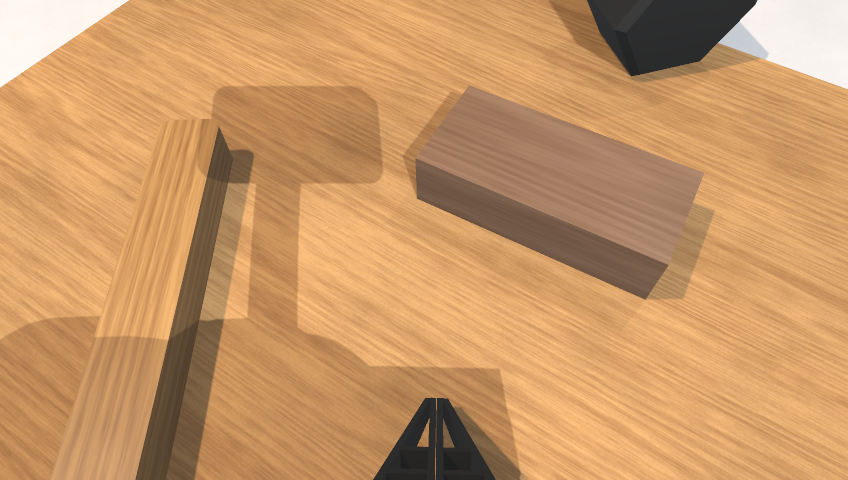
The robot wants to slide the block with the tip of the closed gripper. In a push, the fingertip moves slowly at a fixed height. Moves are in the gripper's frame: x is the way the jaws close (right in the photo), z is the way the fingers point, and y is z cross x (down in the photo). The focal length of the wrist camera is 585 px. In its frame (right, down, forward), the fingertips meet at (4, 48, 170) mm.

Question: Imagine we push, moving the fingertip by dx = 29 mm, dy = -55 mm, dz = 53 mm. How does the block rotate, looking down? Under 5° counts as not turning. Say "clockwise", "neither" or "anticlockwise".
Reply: clockwise

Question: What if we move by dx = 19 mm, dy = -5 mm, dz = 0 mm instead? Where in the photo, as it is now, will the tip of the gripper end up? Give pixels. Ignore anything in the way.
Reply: (503, 392)

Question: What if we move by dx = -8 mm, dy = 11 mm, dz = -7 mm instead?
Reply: (408, 454)

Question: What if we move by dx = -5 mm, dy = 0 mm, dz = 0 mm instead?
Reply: (419, 405)

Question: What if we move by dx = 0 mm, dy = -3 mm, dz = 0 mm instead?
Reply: (436, 397)
